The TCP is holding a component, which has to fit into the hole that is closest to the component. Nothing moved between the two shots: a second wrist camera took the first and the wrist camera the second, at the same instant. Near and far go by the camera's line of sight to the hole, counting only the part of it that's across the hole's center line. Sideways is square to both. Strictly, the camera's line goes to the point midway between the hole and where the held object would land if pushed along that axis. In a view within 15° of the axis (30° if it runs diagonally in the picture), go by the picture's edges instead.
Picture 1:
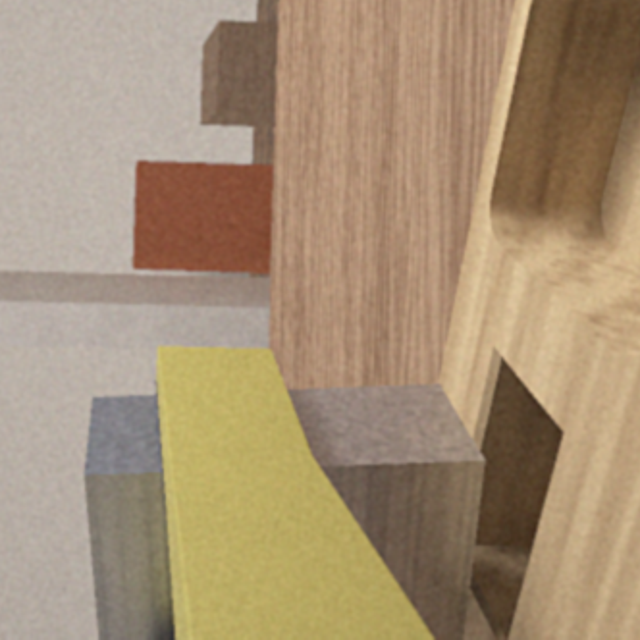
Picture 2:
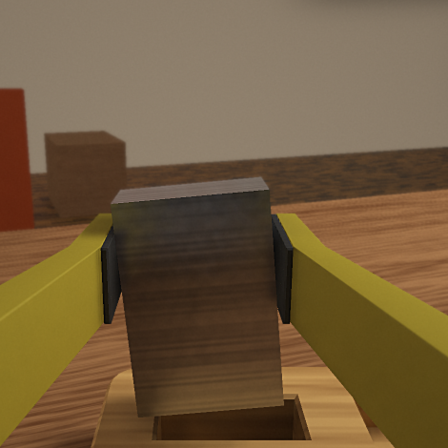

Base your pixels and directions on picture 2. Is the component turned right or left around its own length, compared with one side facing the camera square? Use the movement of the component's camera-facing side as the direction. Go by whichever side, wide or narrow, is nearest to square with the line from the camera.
Left
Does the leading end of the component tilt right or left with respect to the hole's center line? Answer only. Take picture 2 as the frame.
Right
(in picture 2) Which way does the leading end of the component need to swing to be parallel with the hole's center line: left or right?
Left
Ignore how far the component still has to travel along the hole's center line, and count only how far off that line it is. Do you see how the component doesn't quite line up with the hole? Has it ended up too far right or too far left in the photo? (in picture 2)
It's ended up too far left.
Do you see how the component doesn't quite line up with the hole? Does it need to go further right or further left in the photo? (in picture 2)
It needs to go further right.
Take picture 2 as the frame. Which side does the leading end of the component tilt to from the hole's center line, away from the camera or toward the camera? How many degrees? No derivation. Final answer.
Toward, 2°
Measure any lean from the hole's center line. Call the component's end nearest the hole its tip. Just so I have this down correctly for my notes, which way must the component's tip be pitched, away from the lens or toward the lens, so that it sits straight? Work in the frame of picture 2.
Away
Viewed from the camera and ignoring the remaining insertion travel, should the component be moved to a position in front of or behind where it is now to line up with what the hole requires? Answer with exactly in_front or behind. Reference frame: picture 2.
in_front
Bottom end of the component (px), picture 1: [450, 517]
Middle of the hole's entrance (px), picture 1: [498, 496]
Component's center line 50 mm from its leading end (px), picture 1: [106, 530]
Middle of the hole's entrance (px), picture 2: [229, 415]
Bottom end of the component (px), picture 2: [210, 393]
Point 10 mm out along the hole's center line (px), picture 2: [230, 379]
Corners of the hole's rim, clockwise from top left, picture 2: [160, 395], [294, 395], [306, 437], [156, 437]
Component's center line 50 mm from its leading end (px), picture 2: [190, 195]
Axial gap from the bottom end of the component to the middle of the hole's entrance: 5.7 mm
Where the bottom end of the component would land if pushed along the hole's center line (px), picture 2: [209, 413]
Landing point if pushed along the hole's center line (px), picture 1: [489, 518]
